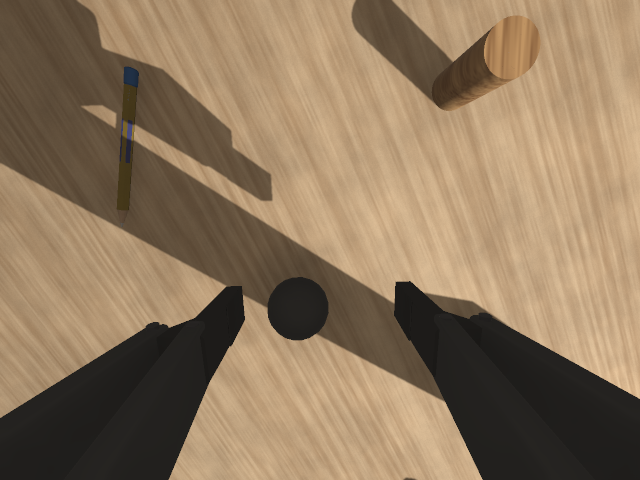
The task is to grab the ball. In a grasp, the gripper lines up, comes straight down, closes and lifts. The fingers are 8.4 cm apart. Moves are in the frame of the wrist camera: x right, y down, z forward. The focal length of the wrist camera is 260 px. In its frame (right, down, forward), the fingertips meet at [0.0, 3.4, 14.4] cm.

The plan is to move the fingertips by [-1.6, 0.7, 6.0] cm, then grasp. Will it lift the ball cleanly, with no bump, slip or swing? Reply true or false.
true

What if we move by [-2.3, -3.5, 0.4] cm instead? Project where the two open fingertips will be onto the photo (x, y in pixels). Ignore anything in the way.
[205, 240] and [352, 236]

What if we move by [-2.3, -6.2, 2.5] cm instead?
[219, 198] and [347, 195]

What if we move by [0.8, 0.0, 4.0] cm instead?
[272, 289] and [390, 286]

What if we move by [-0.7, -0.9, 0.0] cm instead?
[230, 286] and [381, 282]

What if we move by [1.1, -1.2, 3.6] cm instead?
[274, 272] and [395, 269]

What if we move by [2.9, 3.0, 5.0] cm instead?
[301, 326] and [413, 323]

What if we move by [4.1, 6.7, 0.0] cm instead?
[317, 423] and [468, 418]
